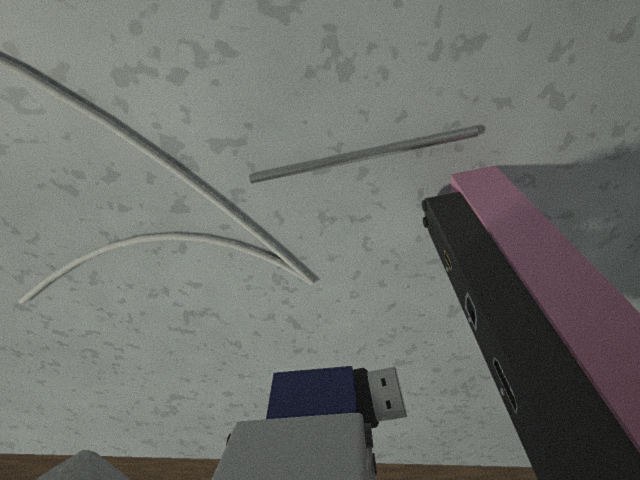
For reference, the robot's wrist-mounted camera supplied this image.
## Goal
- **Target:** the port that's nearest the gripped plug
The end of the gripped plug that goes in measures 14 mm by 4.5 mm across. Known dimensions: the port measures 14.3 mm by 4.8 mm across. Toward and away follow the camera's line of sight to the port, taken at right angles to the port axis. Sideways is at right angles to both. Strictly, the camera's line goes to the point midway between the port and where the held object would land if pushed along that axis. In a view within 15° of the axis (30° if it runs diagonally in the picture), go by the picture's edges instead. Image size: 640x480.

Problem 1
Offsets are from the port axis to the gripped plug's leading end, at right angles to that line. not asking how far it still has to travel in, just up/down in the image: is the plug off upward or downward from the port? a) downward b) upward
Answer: b

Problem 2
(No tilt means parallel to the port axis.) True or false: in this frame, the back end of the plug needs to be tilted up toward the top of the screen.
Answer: True

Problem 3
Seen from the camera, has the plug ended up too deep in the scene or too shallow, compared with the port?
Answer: Too deep

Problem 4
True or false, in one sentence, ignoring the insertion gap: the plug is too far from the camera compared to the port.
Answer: True, it is too far from the camera.

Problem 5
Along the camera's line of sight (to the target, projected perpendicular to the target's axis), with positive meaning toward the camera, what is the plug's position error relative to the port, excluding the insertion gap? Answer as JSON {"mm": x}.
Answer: {"mm": -1.5}

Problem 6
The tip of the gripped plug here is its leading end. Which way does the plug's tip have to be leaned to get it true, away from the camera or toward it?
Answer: Away
